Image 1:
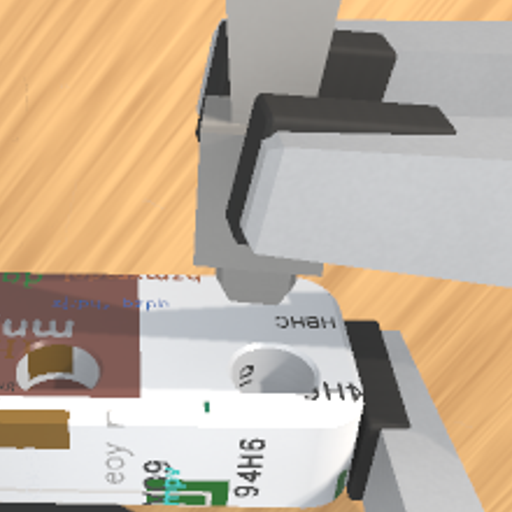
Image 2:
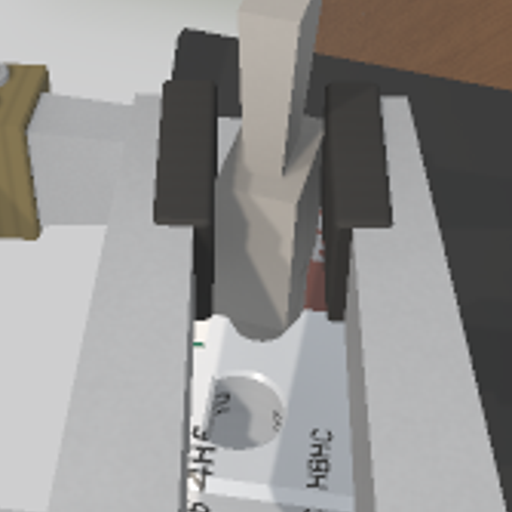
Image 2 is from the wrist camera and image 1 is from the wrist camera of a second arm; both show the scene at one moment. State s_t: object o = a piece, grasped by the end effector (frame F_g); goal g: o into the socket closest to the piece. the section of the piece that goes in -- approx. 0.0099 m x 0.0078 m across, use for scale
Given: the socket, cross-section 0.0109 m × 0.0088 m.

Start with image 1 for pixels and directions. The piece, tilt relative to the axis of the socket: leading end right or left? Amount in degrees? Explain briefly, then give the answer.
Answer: Leading end at (254,293)
30 mm back along its center line: (274,74)
If it were straight, that would be at (279,76)
The difference has a component of 4.9 px left
At about 9.33 px/mm, that's 4.9 / 9.33 = 0.5 mm
Its tail end leans asin(0.5 / 30) = 1° that way, so its leading end points right
Final answer: 1° right

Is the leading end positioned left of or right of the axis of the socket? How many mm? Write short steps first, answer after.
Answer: Leading end at (254,293), socket at (273,372)
Gap along the axis ≈ 11.5 mm
Pushed straight in, it lands at (246,362)
Its miss has a component of 28.6 px left
Scale that way ≈ 7.77 px/mm
Offset = 28.6 / 7.77 = 3.7 mm
Final answer: 3.7 mm left

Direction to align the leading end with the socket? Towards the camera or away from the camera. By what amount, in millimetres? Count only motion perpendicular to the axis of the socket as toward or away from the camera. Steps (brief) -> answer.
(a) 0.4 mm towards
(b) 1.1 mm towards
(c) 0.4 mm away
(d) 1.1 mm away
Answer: Image 1: leading end at (254,293), socket at (273,372)
Image 2: leading end at (260,319), socket at (238,408)
Let g be the gap along the axis, d the offset away from image 1's camera, and s the offset to the right in image 1
s ≈ -3.7 mm
In image 1 it looks 9.3 mm out along the axis: 0.74 g + 0.67 d + 0.01 s = 9.3
In image 2 it looks 2.2 mm across the axis (right is positive): 0.96 d - 0.3 s = 2.2
Solving: g = 11.6 mm, d = 1.1 mm
Final answer: b
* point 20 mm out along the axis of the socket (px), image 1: (290,248)
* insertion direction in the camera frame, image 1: [0.00, 0.82, 0.57]
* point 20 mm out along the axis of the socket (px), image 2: (243,285)
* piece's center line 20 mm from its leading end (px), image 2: (270,186)
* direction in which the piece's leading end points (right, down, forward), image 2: [-0.05, 0.87, 0.49]
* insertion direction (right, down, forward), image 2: [-0.03, 0.86, 0.50]
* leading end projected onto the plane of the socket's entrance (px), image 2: (257,388)
